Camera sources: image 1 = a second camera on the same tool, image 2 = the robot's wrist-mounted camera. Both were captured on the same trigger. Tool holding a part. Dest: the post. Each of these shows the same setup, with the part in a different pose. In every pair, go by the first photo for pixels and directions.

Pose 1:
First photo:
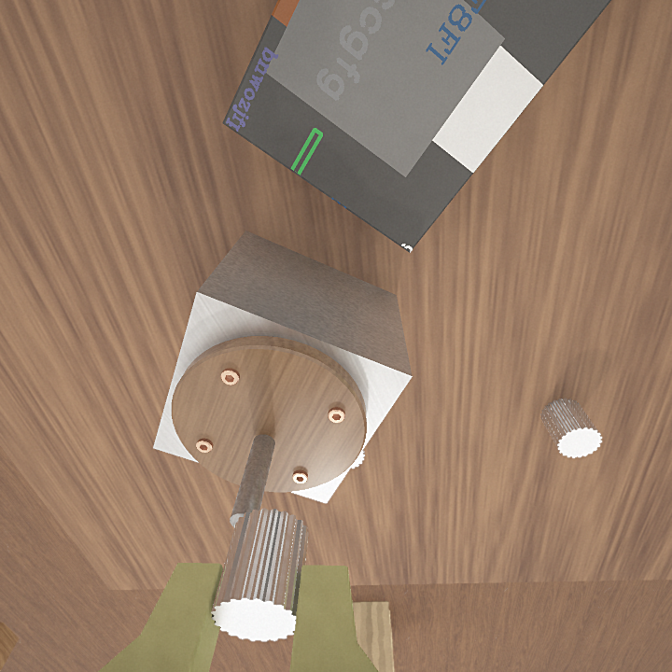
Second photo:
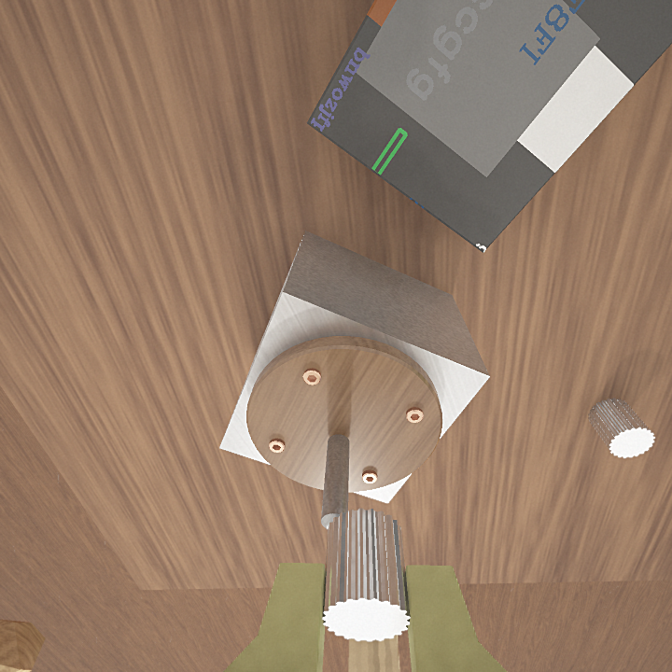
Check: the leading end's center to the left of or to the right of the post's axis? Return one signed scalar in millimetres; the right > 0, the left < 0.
+7

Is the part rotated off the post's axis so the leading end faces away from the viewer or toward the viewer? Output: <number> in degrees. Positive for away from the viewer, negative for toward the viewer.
0

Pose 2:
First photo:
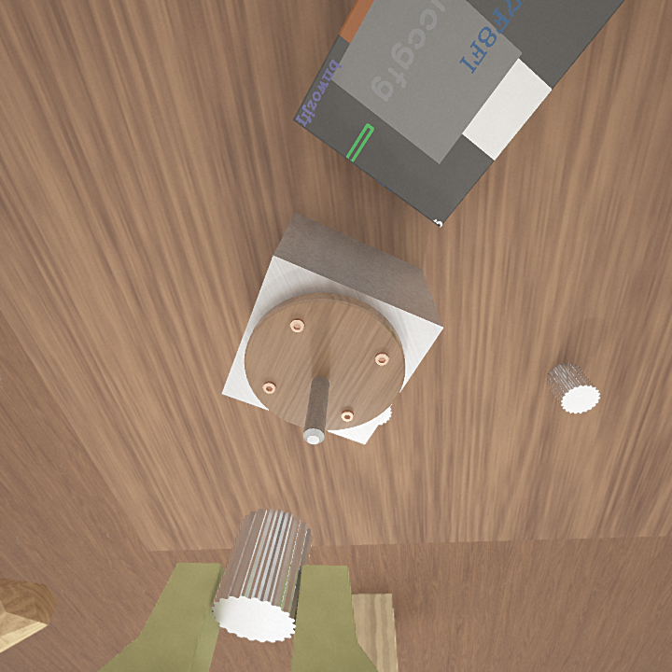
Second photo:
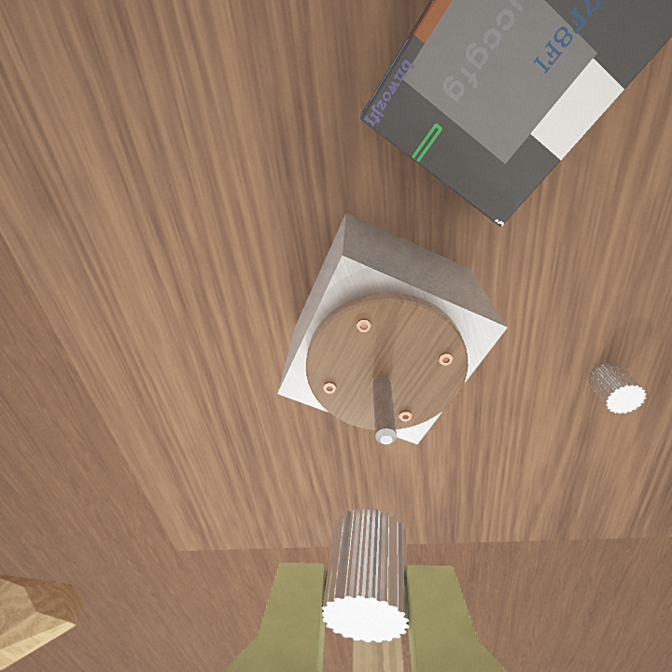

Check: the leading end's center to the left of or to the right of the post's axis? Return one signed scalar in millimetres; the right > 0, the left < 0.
-6

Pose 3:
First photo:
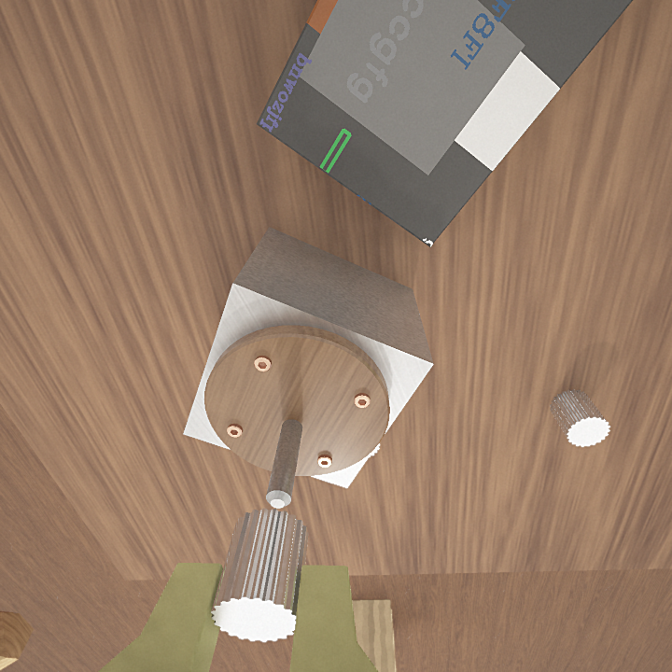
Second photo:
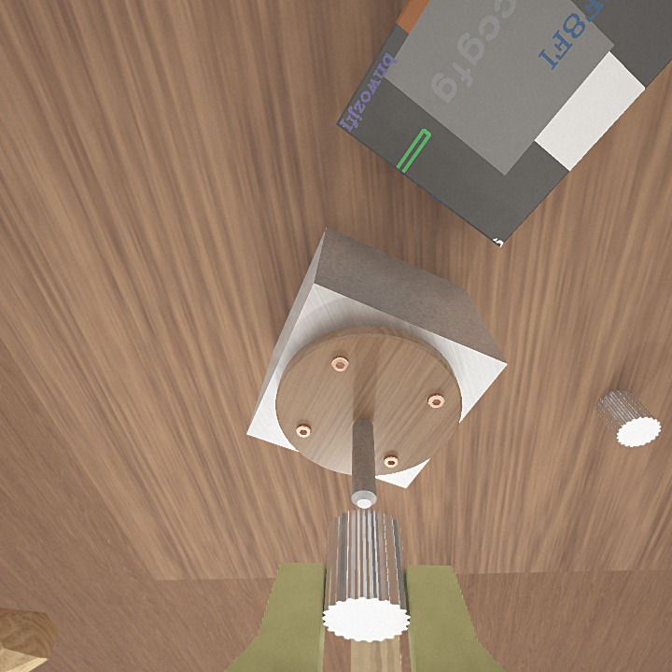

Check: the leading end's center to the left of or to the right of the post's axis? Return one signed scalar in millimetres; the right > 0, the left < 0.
0

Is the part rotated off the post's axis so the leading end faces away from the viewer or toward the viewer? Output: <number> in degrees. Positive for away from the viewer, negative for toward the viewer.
0

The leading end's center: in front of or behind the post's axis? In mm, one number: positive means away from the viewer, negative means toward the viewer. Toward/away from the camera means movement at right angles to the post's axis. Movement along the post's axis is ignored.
0

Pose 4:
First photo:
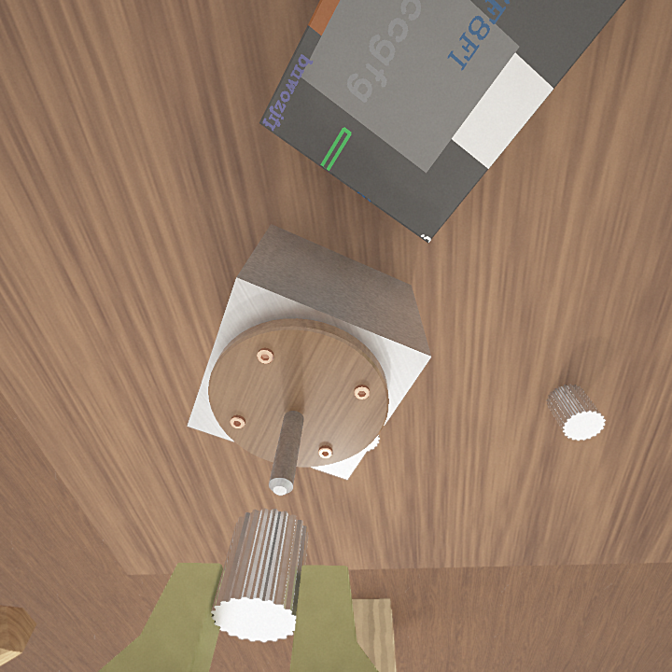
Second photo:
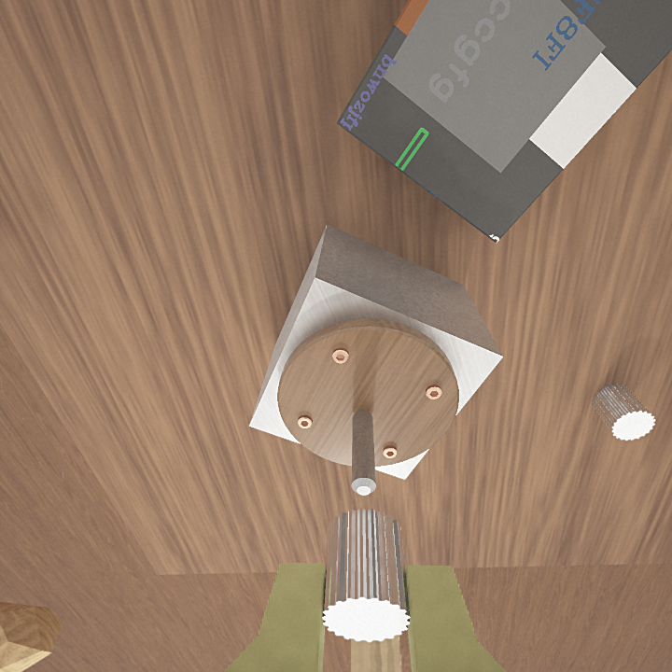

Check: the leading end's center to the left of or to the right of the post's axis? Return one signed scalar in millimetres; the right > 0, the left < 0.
0

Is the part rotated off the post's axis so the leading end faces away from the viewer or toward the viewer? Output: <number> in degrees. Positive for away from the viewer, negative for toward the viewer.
0

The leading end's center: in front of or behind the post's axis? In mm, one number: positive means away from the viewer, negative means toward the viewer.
0
